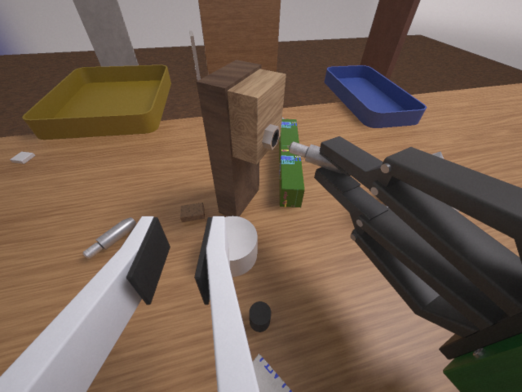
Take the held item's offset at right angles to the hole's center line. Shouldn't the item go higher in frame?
Yes
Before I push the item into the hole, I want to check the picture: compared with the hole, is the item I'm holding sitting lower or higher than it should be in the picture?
lower
